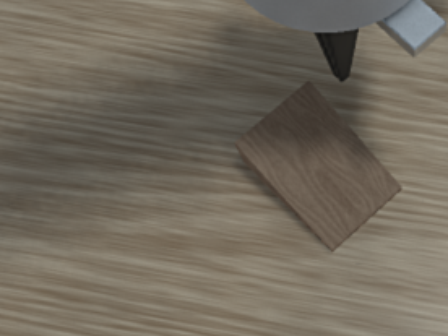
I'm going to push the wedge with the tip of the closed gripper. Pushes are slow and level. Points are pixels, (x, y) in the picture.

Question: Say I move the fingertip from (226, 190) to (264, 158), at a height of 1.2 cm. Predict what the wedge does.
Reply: It slides, and turns clockwise by about 10° (seen from above).
